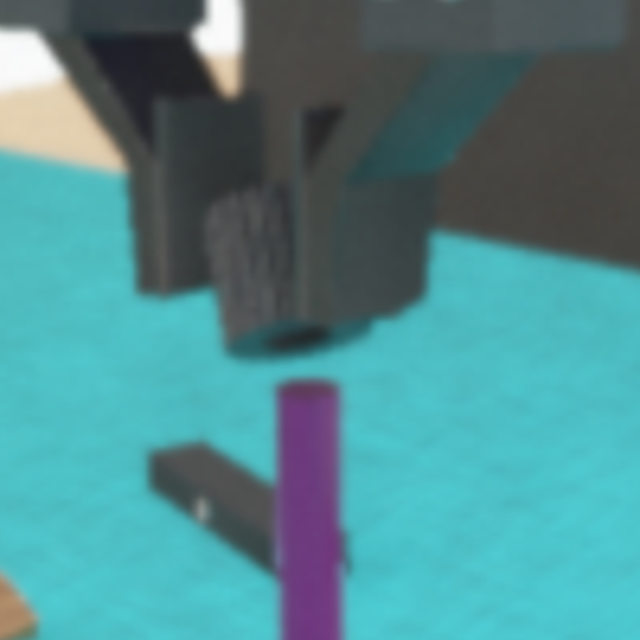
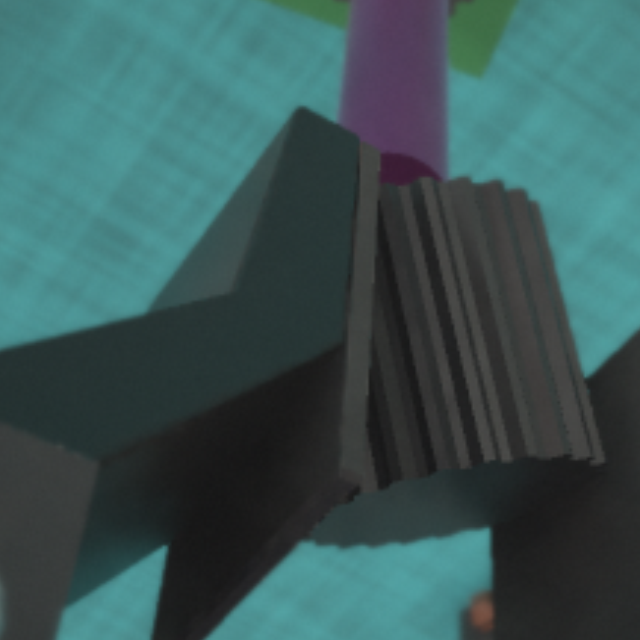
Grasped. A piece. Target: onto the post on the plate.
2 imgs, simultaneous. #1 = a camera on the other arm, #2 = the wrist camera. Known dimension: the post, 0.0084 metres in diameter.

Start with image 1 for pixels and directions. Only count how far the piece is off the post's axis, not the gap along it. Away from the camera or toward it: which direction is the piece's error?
Toward the camera.
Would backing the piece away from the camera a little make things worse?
No
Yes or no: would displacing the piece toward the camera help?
No
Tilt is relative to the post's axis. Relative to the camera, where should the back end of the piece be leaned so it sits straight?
Toward the camera
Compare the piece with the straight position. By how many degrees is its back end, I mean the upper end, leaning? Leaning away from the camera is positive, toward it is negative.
+34°
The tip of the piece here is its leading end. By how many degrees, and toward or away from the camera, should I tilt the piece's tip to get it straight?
34 degrees, away from the camera.
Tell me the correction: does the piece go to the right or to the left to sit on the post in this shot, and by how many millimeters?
To the right, 1.0 millimeters
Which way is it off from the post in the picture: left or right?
Left
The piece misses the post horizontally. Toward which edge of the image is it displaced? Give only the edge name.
left
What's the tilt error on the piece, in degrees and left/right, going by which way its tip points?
8° right
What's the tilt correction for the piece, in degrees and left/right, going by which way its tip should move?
8° left
